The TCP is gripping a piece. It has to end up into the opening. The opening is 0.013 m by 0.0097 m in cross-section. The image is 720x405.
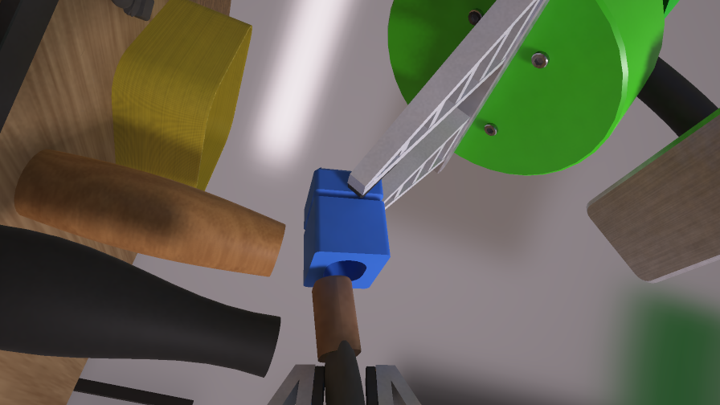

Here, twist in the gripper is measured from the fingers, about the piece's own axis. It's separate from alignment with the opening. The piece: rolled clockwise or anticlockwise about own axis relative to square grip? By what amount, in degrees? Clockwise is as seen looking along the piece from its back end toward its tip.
11.8° clockwise
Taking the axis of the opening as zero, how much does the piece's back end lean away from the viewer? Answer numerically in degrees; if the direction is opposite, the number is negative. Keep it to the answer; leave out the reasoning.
1.2
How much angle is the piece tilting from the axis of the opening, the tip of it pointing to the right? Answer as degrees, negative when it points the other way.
-4.5
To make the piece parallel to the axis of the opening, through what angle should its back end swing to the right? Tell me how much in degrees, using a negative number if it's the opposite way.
-4.5
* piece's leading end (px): (331, 284)
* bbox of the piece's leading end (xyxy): [312, 275, 350, 293]
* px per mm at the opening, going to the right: 4.2
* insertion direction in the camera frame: [-0.06, -0.83, 0.55]
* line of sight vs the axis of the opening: 66.9°
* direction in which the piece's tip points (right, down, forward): [-0.14, -0.84, 0.53]
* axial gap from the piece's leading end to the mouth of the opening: 2.5 mm
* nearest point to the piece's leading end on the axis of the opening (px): (345, 282)
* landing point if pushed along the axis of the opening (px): (330, 274)
